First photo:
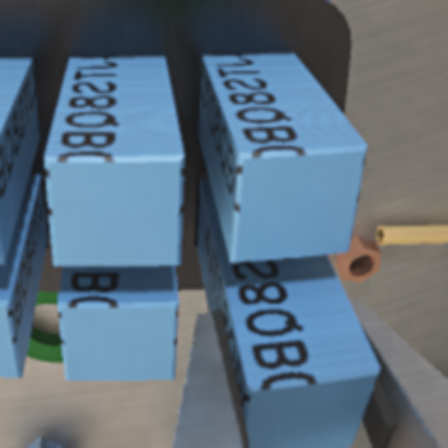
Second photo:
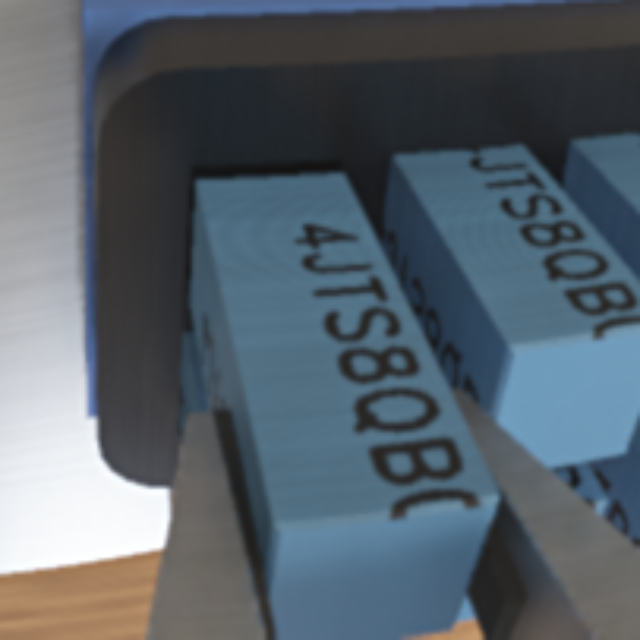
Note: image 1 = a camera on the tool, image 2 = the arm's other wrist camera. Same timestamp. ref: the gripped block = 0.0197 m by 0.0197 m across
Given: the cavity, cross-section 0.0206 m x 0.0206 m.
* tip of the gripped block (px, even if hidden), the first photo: (241, 211)
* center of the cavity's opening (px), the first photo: (239, 208)
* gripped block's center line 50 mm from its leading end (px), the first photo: (290, 371)
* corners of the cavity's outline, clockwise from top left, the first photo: (197, 172), (287, 167), (278, 241), (194, 246)
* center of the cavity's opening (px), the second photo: (262, 228)
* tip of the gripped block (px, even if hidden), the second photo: (265, 238)
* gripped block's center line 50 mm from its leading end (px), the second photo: (347, 503)
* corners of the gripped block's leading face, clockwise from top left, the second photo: (199, 182), (337, 175), (324, 289), (194, 296)
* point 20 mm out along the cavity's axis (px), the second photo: (290, 313)
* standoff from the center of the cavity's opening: 1.9 mm
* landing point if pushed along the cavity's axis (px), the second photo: (262, 231)
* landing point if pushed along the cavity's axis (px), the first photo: (240, 207)
